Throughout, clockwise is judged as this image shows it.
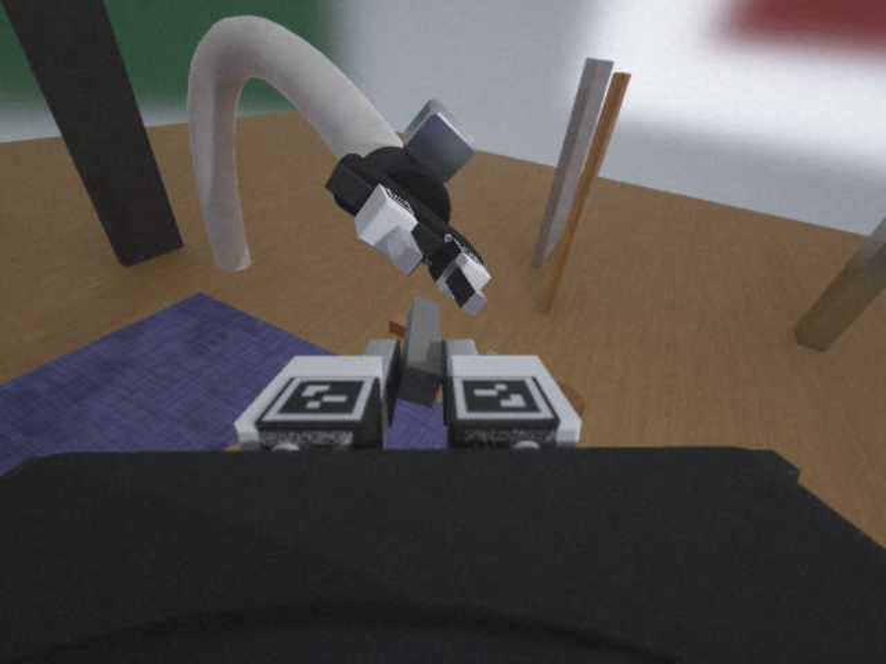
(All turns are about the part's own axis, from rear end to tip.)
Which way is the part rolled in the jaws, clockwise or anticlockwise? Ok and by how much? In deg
Clockwise, 19 degrees
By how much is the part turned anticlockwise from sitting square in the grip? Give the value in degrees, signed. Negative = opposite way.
-19
